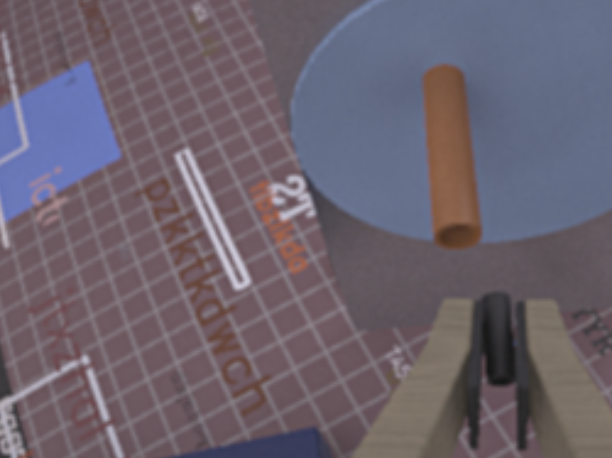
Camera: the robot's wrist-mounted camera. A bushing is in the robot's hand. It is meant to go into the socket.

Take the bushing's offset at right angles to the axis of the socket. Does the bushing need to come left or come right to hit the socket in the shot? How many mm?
Left, 6.5 mm

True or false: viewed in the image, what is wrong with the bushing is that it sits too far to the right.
True

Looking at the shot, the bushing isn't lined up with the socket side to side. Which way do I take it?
Left
